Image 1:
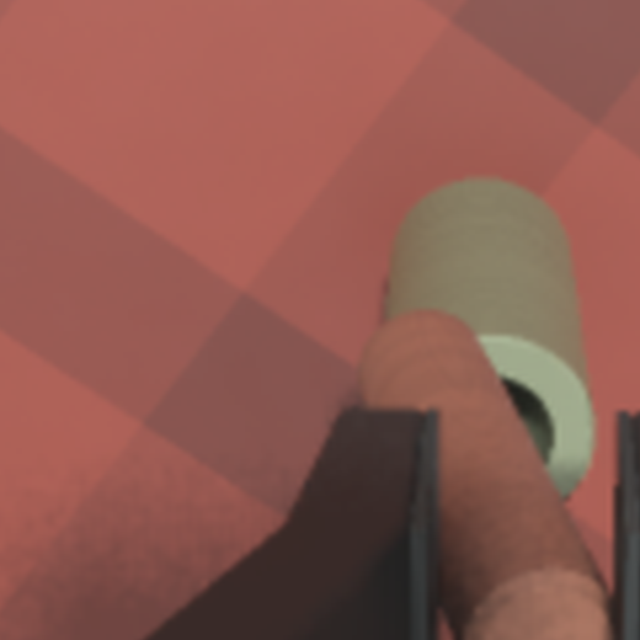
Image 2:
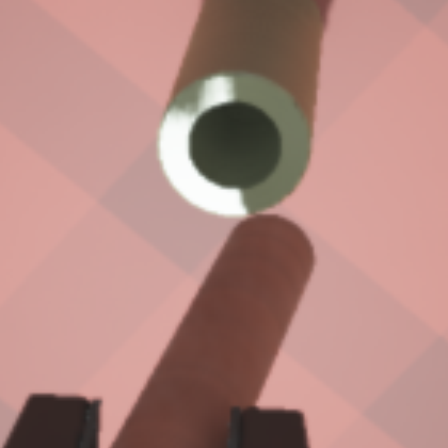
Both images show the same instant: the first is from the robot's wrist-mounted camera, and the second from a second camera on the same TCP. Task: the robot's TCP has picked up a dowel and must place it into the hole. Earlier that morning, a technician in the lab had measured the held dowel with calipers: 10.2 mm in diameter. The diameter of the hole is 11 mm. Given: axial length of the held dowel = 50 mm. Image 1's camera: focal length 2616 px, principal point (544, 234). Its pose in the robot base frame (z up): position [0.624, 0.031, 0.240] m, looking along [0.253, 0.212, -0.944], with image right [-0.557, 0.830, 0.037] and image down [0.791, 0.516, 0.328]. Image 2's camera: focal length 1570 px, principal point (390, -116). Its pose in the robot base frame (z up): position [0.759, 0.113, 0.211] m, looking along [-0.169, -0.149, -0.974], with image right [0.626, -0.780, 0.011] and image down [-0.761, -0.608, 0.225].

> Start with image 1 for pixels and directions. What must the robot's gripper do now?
Tilt the dowel's tail end 9 deg left, pivoting on its tip. Move the dowel 5.4 mm right and 9.3 mm to the far side. Then slide it straight in.
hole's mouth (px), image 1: (488, 437)
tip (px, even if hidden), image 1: (420, 366)
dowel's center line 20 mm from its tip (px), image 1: (463, 463)
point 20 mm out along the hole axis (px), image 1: (492, 543)
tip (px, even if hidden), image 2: (271, 252)
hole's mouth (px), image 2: (234, 145)
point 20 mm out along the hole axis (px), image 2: (217, 221)
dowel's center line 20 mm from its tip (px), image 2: (226, 344)
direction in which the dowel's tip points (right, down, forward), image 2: [0.15, -0.23, 0.96]
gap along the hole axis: 7.2 mm
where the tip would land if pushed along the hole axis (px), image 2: (275, 223)
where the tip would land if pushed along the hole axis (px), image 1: (421, 333)
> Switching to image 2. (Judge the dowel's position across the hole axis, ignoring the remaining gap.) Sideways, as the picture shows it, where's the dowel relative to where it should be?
Too far right
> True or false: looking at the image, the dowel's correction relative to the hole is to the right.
False
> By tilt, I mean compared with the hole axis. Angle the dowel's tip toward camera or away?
away
